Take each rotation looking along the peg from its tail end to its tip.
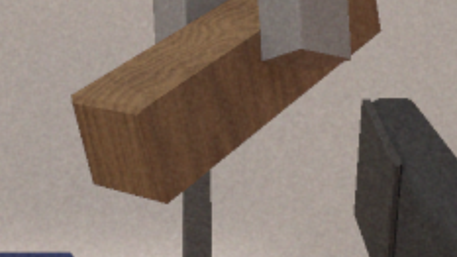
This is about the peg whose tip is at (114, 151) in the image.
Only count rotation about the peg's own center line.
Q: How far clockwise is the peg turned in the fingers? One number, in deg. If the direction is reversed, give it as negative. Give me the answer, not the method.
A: -20
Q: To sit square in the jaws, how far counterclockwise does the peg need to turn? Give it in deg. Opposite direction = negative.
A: -20
